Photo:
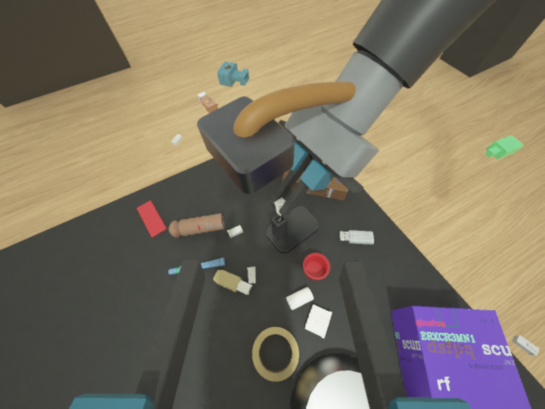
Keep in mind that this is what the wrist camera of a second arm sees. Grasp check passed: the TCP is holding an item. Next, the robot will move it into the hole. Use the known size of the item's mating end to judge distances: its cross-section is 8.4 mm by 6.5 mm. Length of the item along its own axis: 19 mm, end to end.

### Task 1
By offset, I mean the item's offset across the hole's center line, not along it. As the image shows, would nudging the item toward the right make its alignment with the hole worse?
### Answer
Yes

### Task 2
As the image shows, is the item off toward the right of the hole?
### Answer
Yes

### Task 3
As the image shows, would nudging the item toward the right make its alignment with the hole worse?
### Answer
Yes

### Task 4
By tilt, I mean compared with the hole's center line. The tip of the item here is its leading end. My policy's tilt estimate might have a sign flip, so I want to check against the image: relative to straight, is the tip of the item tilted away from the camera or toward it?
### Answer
The tip is tilted toward the camera.

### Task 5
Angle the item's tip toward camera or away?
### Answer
away

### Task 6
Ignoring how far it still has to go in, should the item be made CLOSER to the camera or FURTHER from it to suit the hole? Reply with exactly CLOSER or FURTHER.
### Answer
CLOSER

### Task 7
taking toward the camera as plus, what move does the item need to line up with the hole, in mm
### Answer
+2.3 mm
